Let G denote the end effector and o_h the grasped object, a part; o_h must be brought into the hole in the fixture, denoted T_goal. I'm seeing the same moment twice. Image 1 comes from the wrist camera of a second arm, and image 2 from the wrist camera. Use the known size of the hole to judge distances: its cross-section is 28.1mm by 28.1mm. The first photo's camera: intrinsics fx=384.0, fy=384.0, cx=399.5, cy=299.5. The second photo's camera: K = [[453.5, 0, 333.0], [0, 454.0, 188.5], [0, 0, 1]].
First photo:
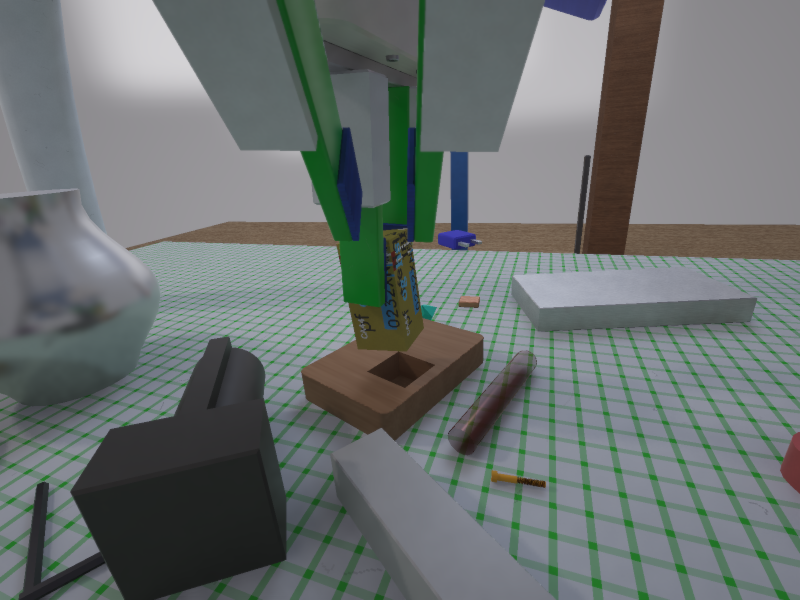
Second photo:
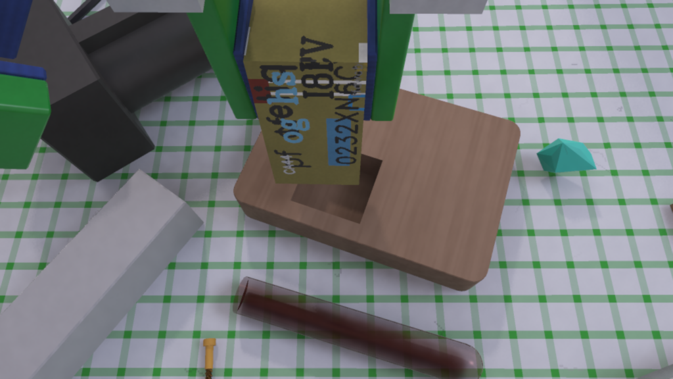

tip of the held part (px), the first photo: (391, 338)
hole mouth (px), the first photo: (401, 368)
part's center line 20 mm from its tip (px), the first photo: (386, 304)
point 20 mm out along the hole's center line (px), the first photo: (399, 337)
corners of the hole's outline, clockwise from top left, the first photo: (367, 371), (398, 351), (435, 364), (404, 388)
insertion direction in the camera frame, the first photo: [0.06, 0.93, 0.37]
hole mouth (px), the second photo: (337, 180)
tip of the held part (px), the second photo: (319, 149)
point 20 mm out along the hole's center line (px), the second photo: (336, 156)
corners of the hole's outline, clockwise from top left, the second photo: (316, 139), (382, 160), (359, 224), (290, 200)
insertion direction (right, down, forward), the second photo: [0.02, 0.39, 0.92]
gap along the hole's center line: 22.1 mm
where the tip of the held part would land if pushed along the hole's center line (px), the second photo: (321, 175)
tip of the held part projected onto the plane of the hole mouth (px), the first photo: (394, 373)
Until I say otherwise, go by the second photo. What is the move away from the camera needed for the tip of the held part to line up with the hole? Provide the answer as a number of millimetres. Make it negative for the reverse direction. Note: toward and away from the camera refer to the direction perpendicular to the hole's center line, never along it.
-2.4
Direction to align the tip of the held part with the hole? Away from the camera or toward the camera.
toward
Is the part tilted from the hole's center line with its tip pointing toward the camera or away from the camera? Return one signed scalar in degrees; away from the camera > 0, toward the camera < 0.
-6
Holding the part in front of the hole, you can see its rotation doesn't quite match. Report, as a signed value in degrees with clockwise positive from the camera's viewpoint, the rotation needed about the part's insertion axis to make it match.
+18 degrees
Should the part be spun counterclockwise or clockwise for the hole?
Clockwise
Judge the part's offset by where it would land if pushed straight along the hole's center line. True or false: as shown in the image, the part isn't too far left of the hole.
False
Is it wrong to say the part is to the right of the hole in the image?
Yes
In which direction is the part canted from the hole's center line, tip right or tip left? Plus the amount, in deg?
left, 1°
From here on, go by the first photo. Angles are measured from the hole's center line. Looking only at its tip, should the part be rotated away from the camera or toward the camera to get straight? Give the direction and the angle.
Away from the camera, 2°
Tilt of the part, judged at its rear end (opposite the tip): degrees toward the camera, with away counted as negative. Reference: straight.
-2°
